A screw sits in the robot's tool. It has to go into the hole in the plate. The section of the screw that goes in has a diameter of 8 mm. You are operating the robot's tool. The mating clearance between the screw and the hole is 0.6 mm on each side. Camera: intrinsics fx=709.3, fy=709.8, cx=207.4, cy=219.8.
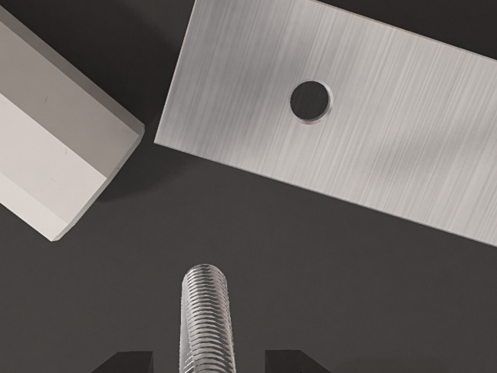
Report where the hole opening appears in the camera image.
x=310, y=101

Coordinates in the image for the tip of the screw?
x=204, y=283

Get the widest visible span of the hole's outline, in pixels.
41 px

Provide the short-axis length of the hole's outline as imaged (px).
39 px

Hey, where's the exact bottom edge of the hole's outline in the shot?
x=309, y=121

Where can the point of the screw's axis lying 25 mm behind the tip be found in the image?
x=207, y=352

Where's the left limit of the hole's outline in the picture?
x=290, y=101

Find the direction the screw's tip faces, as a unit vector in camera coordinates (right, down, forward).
[-0.02, -0.32, 0.95]

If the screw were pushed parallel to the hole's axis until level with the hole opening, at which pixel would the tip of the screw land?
x=204, y=211

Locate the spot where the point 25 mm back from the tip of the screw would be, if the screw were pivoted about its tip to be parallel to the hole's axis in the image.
x=204, y=351

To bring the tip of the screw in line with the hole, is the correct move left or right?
right

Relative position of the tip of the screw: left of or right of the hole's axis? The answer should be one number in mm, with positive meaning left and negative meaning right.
24

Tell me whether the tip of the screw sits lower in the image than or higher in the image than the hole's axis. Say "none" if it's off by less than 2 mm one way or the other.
lower

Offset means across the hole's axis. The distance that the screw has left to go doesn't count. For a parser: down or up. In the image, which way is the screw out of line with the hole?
down

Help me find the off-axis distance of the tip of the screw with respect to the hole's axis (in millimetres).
35 mm
